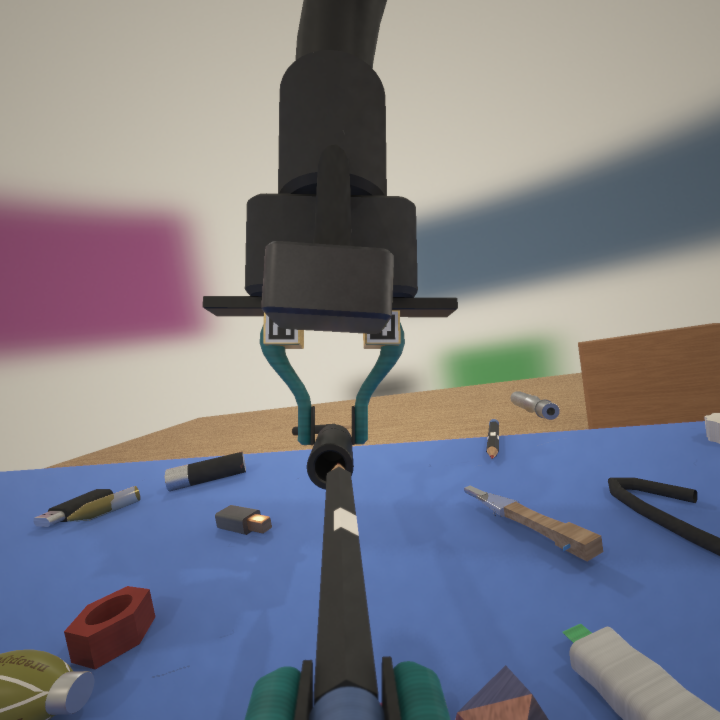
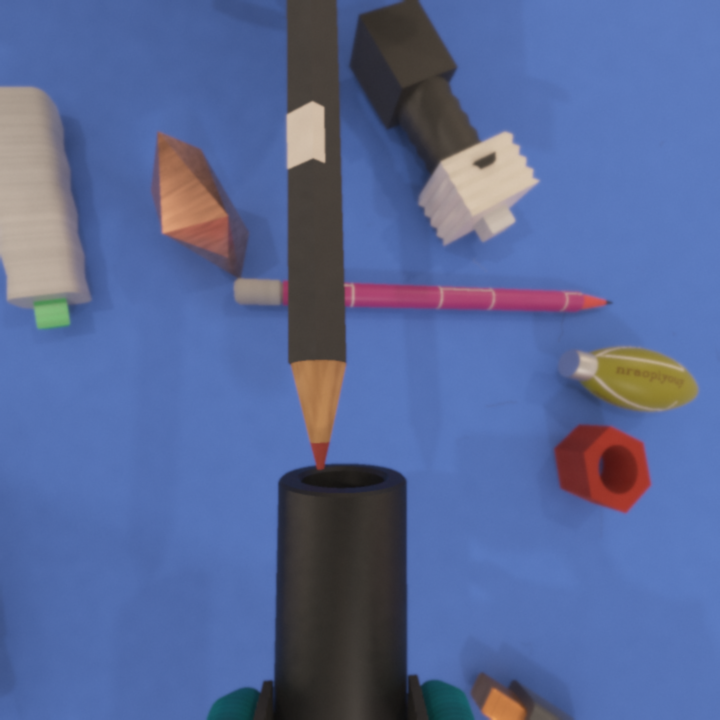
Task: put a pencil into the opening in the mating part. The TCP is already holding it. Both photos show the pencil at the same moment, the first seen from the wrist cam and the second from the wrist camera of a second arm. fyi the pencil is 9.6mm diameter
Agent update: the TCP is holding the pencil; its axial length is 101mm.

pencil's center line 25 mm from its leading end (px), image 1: (339, 491)
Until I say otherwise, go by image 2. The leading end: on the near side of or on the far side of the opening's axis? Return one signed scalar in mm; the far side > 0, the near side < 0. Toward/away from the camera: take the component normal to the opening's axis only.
-1.2
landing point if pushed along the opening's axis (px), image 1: (338, 463)
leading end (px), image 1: (338, 464)
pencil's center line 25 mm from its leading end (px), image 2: (317, 301)
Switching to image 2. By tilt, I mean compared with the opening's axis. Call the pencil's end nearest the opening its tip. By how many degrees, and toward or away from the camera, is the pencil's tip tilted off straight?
4 degrees, toward the camera.
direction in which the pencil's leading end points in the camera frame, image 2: [0.03, 0.99, -0.13]
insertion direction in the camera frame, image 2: [0.00, 1.00, -0.07]
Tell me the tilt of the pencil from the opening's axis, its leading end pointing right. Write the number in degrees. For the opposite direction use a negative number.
2
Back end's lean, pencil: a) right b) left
b
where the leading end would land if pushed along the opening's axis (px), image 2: (320, 478)
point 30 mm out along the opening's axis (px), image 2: (344, 277)
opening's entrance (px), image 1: (330, 467)
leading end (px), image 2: (320, 468)
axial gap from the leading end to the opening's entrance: 1.3 mm
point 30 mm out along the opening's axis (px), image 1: (325, 495)
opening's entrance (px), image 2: (343, 475)
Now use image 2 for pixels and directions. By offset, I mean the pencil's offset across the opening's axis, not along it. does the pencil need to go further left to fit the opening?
no
